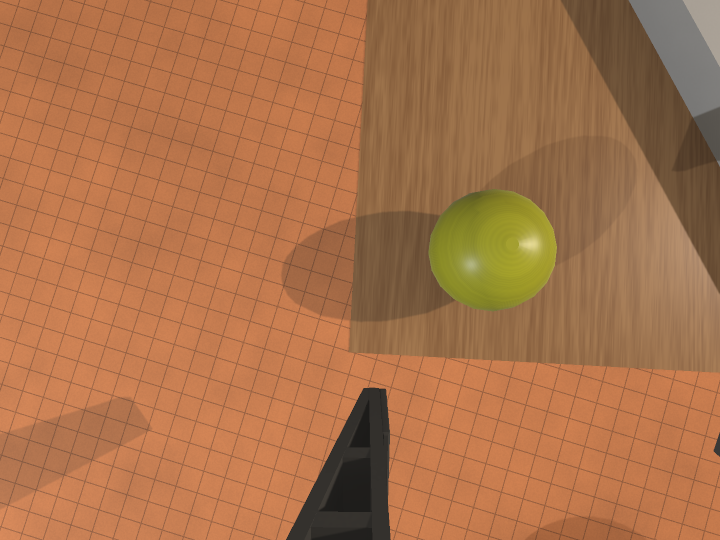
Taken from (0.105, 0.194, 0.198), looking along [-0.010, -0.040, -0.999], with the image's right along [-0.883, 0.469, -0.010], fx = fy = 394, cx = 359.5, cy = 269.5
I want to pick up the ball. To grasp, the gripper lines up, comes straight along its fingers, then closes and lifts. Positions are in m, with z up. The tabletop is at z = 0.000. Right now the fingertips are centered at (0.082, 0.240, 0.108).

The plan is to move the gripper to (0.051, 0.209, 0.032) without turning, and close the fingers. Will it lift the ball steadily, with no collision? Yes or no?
Yes

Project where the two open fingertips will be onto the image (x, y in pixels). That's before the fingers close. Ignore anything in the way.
(405, 257) and (583, 258)

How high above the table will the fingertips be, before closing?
0.032 m

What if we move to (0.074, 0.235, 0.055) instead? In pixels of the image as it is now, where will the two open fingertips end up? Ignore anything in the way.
(388, 344) and (598, 346)

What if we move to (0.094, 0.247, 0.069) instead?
(356, 414) and (590, 416)
